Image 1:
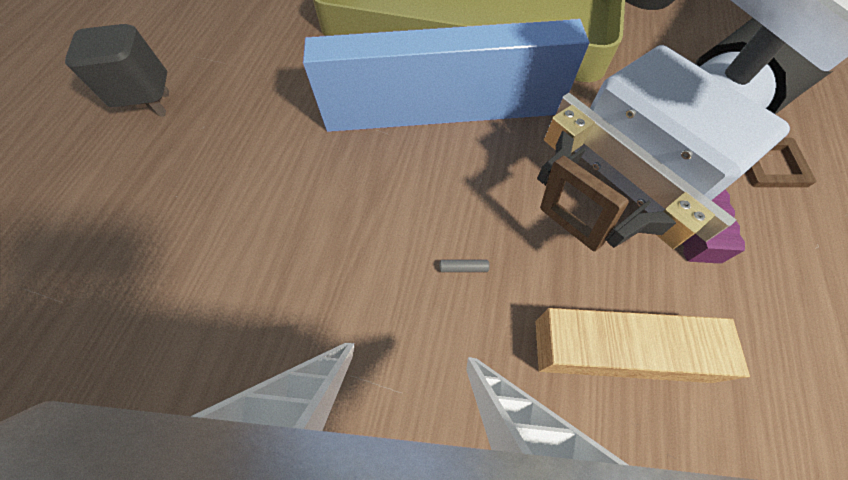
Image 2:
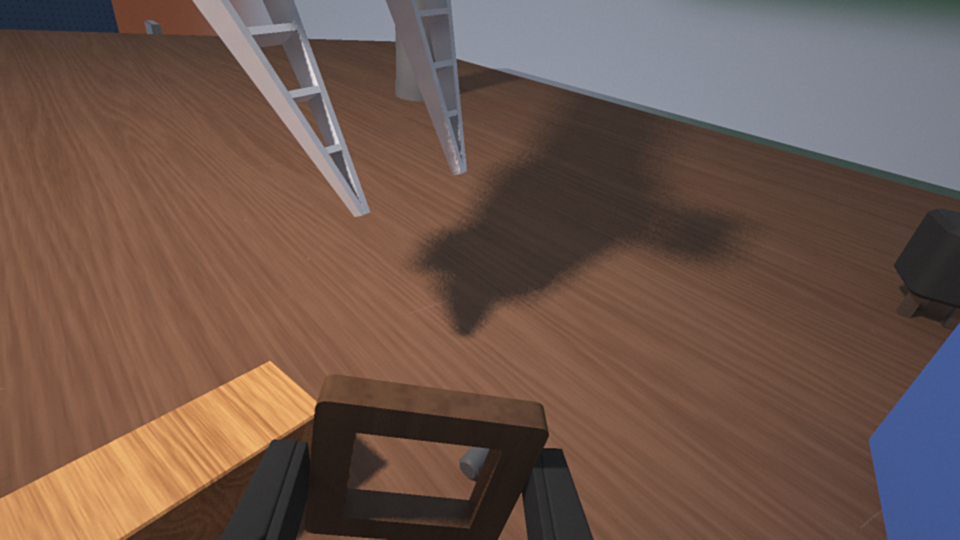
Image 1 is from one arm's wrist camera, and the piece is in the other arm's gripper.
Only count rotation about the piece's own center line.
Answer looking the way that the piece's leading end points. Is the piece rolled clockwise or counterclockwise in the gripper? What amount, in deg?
clockwise, 8°
